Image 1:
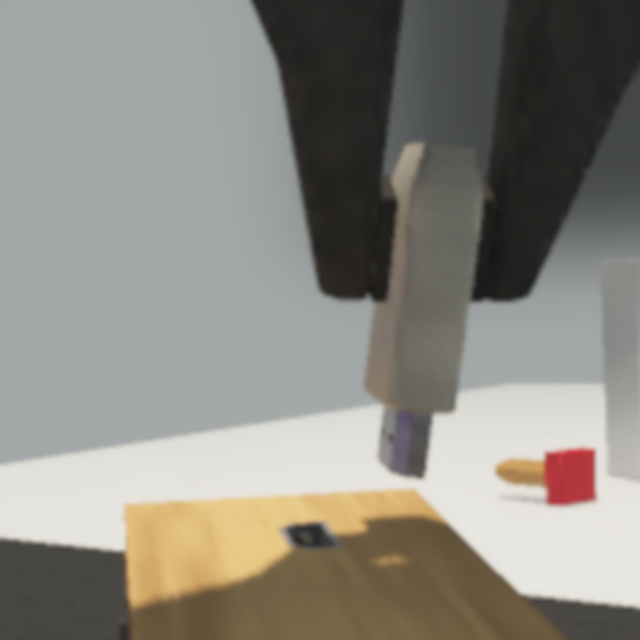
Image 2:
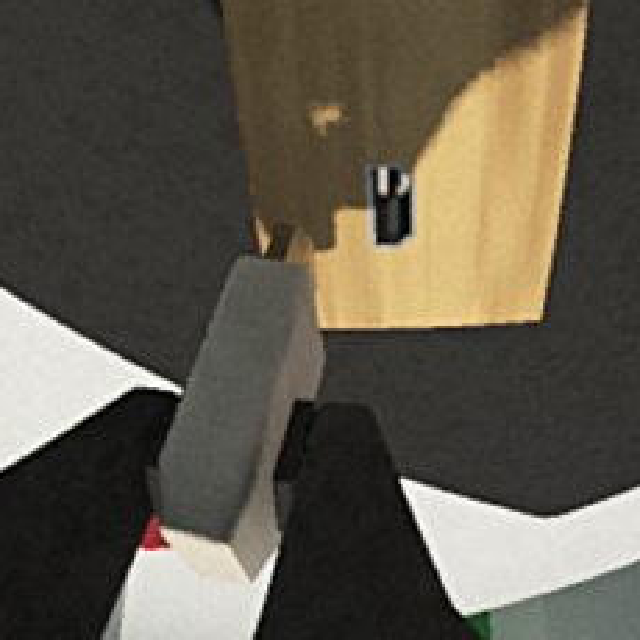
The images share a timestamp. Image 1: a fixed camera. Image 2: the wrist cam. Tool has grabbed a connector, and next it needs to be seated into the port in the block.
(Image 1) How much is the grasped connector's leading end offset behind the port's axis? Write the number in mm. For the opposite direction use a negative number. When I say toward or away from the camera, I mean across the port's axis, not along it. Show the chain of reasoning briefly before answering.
Image 1: leading end at (398, 469), port at (308, 535)
Image 2: leading end at (299, 259), port at (392, 208)
Let g be the gap along the axis, d the offset away from image 1's camera, and s the offset to the right in image 1
s ≈ 12.1 mm
In image 1 it looks 8.3 mm out along the axis: 0.98 g + 0.22 d - 0.01 s = 8.3
In image 2 it looks 6.9 mm out along the axis: 0.69 g + 0.72 d - 0.11 s = 6.9
Solving: g = 7.7 mm, d = 4.1 mm
Answer: +4.1

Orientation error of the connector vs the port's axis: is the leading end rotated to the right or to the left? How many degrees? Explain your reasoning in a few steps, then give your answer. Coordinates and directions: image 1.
Leading end at (398, 469)
30 mm back along its center line: (427, 244)
If it were straight, that would be at (393, 242)
The difference has a component of 33.5 px to the right
At about 7.66 px/mm, that's 33.5 / 7.66 = 4.4 mm
Its back end leans asin(4.4 / 30) = 8° that way, so its leading end points to the left
Answer: 8° left

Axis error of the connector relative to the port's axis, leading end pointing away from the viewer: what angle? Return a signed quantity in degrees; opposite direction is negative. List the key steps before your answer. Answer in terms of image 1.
If it were straight, the connector would be seen about 80° from end-on
It's seen about 81° from end-on
Its back end leans 81 - 80 = 1° away from the viewer, so its leading end points toward the viewer
Answer: -1

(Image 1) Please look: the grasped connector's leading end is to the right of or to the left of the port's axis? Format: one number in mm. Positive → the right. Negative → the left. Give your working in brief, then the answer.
Leading end at (398, 469), port at (308, 535)
Gap along the axis ≈ 7.7 mm
Pushed straight in, it lands at (399, 526)
Its miss has a component of 91.7 px to the right
Scale that way ≈ 7.6 px/mm
Offset = 91.7 / 7.6 = 12.1 mm
Answer: +12.1

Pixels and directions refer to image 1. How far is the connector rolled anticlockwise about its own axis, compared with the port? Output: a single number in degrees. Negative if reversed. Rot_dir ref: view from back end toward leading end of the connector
0

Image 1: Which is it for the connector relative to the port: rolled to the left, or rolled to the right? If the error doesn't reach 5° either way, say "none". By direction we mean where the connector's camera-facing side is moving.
none
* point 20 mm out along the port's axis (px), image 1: (304, 383)
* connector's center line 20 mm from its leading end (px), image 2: (261, 382)
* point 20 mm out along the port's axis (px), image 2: (396, 322)
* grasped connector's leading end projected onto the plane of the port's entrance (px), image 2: (303, 220)

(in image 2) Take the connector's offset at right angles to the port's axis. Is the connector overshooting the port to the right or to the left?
left

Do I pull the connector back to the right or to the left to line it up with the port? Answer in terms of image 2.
right
